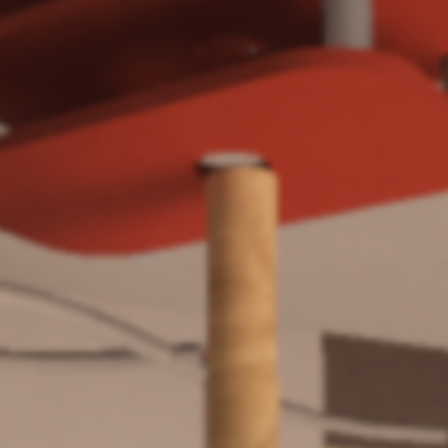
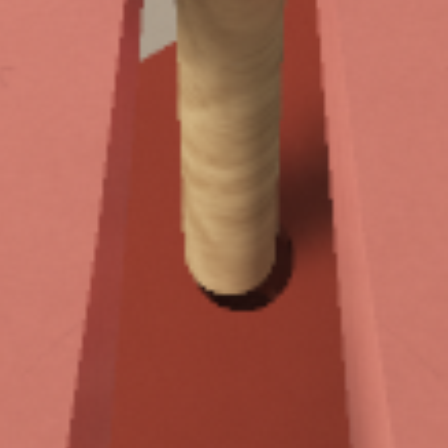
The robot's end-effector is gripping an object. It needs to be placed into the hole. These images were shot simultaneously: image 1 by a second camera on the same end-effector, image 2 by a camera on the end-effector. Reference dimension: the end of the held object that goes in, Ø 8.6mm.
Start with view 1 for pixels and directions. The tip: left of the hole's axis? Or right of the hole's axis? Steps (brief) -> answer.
Tip at [241, 180], hole at [232, 168]
Gap along the axis ≈ 1.4 mm
Pushed straight in, it lands at [241, 169]
Its miss has a component of 9.3 px right
Scale that way ≈ 8.01 px/mm
Offset = 9.3 / 8.01 = 1.2 mm
Answer: Right
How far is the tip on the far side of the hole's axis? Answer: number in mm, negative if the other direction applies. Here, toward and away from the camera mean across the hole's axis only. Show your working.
View 1: tip at [241, 180], hole at [232, 168]
View 2: tip at [230, 247], hole at [242, 258]
Let g be the gap along the axis, d the offset away from view 1's camera, and s the offset to the right in view 1
s ≈ 1.2 mm
In view 1 it looks 1.4 mm out along the axis: 0.93 g + 0.37 d = 1.4
In view 2 it looks 0.9 mm out along the axis: 0.4 g + 0.92 d - 0.01 s = 0.9
Solving: g = 1.3 mm, d = 0.4 mm
Answer: 0.4
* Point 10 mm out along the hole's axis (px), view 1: [232, 245]
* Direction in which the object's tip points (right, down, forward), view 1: [0.00, -0.96, 0.29]
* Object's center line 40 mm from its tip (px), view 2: [230, 23]
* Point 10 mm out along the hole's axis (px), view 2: [242, 209]
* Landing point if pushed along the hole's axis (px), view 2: [230, 254]
